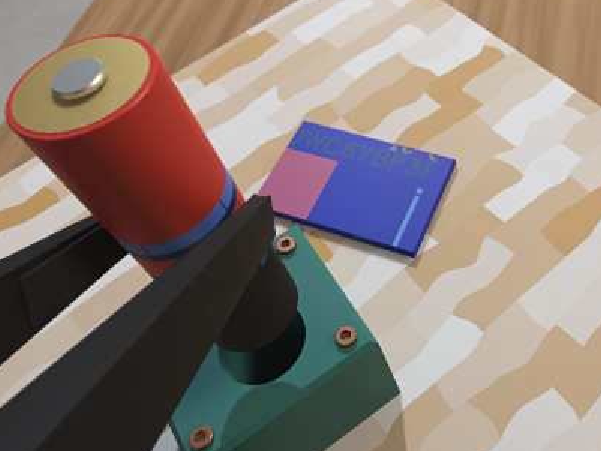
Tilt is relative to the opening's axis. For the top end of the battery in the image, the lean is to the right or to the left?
left
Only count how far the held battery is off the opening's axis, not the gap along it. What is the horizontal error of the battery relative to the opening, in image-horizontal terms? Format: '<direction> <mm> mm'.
right 3 mm
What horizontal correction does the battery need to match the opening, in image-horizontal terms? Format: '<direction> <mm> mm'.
left 3 mm
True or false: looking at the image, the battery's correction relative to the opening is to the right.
False
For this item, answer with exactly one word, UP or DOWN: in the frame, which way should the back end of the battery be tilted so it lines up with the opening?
DOWN
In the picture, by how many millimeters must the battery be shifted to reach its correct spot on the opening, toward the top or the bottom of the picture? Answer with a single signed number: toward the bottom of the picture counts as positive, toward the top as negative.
+1 mm
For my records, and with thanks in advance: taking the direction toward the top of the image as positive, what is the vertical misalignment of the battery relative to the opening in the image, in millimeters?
+1 mm
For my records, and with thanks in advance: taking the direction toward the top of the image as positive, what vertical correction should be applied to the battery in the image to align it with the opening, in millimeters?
-1 mm
